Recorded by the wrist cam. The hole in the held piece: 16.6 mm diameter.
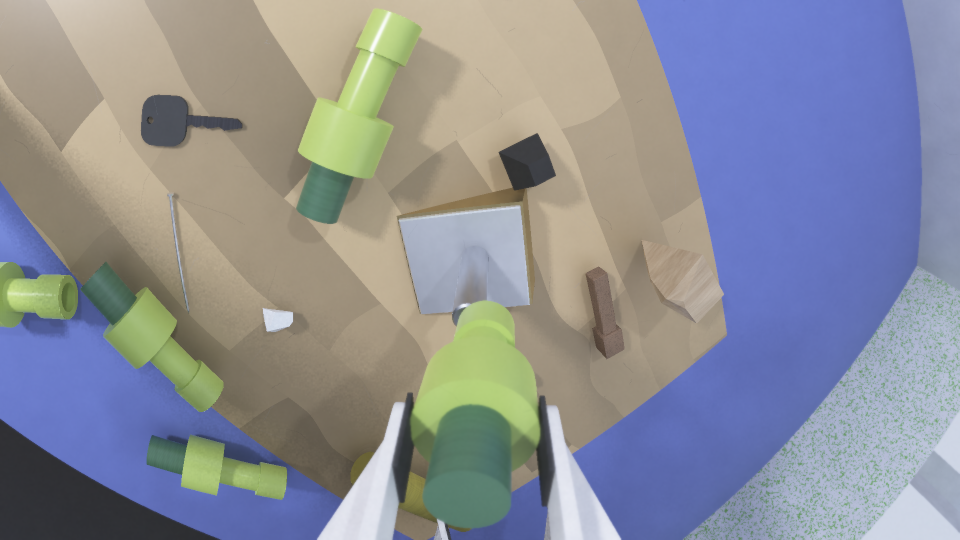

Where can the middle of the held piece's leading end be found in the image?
[486, 326]
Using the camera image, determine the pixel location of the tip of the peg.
[468, 319]
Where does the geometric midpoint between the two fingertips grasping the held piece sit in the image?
[475, 414]
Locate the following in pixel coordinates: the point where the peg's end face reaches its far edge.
[468, 331]
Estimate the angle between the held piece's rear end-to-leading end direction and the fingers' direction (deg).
7°
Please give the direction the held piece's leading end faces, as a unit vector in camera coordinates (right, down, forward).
[0.06, -0.32, 0.94]
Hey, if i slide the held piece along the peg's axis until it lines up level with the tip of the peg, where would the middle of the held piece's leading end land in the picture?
[486, 322]
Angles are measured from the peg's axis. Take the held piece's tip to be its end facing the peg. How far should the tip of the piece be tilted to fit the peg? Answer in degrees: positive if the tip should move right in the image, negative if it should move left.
-2°
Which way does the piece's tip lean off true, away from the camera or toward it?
Away
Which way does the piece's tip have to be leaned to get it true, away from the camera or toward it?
Toward
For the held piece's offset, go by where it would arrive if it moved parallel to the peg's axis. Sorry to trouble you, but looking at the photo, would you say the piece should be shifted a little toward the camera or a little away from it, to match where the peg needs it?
toward
